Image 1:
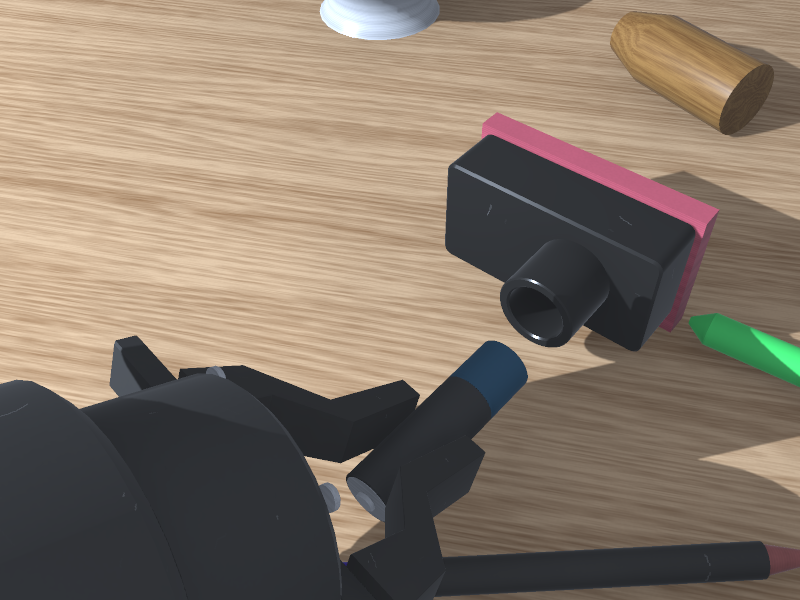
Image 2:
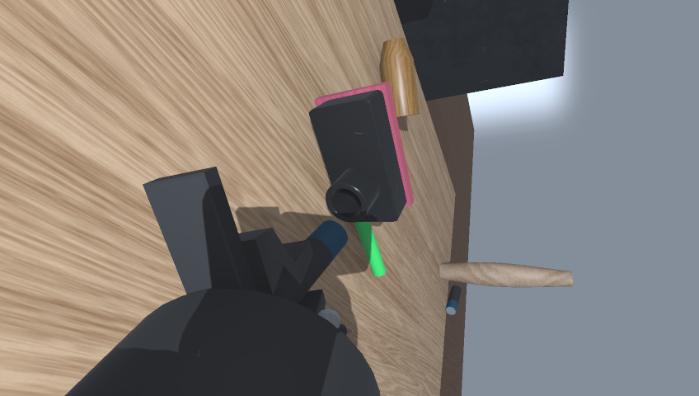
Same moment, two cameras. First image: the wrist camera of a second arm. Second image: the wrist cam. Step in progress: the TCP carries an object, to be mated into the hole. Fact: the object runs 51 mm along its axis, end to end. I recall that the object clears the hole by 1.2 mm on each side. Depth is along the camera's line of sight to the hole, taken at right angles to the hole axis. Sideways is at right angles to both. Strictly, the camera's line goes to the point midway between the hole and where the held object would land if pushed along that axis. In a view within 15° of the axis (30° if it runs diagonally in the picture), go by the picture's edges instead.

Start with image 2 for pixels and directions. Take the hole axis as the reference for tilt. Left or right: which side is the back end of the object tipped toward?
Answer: Left

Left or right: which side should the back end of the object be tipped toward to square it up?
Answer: Right

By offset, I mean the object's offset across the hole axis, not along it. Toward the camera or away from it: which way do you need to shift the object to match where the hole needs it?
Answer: Toward

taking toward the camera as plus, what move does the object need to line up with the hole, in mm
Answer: +1 mm

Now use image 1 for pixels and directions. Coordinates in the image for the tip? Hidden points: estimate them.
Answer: (505, 362)

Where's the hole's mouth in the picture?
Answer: (534, 314)

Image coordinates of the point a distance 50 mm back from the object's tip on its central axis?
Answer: (367, 499)

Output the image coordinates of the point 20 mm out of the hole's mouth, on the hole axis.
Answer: (490, 359)

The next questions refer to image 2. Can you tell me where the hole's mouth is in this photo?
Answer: (345, 203)

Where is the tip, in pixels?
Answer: (334, 233)

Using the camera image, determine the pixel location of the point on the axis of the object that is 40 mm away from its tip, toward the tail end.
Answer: (280, 293)

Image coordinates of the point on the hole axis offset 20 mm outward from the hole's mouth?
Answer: (327, 226)

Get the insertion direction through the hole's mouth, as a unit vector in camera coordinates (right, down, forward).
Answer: [0.39, -0.49, 0.78]

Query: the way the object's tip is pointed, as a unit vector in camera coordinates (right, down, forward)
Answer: [0.44, -0.45, 0.78]

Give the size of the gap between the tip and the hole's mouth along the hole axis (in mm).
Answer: 20 mm

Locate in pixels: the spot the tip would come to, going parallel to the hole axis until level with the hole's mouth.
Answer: (350, 210)

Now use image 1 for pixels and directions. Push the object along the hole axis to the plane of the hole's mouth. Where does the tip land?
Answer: (548, 316)
